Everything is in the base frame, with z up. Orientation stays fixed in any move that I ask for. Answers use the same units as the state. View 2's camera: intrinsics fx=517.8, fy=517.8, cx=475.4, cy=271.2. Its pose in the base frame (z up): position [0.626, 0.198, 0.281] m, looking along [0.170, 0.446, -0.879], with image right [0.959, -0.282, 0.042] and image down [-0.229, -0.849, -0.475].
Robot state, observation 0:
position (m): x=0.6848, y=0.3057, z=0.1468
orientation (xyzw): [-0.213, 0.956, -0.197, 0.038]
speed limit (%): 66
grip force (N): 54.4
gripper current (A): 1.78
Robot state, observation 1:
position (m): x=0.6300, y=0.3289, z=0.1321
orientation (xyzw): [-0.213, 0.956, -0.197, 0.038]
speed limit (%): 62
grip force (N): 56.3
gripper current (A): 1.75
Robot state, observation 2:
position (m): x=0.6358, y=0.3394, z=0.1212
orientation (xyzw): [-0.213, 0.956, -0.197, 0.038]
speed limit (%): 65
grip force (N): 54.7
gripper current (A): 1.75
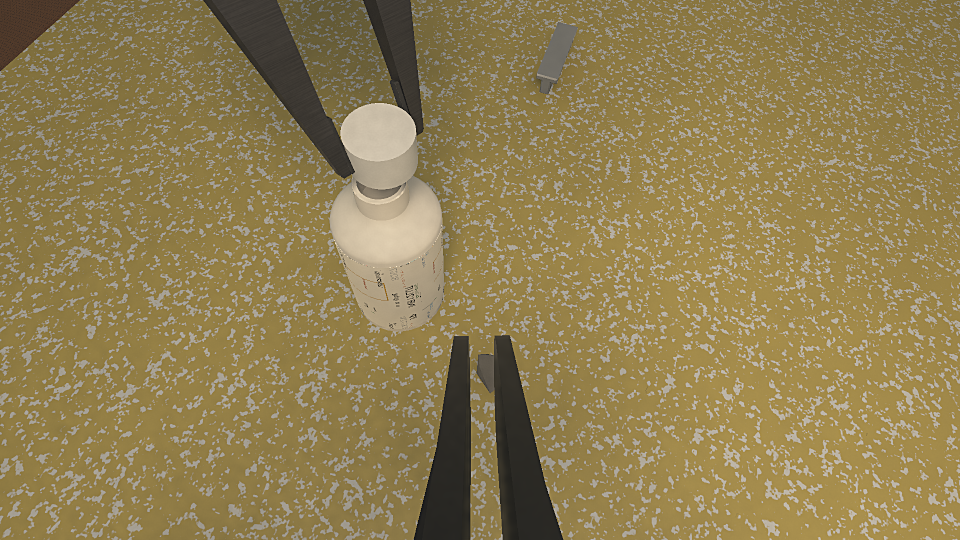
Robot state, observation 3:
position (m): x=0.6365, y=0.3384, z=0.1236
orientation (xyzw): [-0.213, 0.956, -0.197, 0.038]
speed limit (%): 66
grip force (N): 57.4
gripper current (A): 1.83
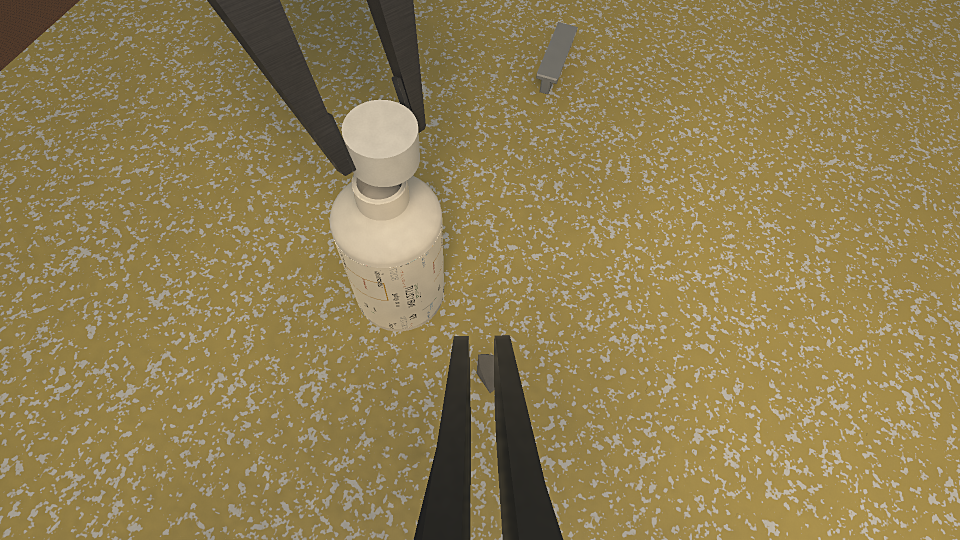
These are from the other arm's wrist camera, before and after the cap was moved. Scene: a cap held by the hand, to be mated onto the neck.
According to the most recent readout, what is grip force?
57.4 N
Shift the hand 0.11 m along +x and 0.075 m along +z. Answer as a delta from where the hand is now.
x=0.1100, y=0.0000, z=0.0750
